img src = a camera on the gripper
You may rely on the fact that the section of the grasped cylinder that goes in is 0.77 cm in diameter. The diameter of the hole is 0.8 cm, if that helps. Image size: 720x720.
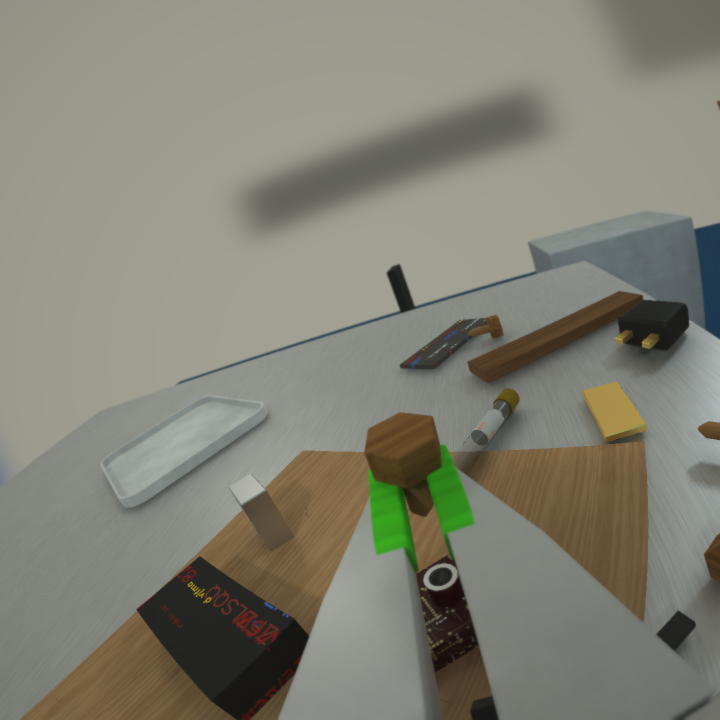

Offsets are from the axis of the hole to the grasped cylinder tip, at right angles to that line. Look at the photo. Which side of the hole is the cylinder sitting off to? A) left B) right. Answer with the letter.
B
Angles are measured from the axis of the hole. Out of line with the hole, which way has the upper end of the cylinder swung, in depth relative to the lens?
Toward the lens
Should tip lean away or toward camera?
toward
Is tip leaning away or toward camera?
away
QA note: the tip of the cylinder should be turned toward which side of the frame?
Right
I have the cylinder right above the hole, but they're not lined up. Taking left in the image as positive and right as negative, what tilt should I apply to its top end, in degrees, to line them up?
3°
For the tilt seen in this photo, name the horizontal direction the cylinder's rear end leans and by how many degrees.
Right, 3°
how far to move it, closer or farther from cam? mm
closer, 6.4 mm
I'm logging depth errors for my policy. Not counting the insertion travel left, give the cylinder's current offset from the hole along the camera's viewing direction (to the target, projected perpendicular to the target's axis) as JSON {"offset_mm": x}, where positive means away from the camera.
{"offset_mm": 6.4}
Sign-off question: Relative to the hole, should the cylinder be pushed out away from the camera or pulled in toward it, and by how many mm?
In toward the camera, 6.4 mm
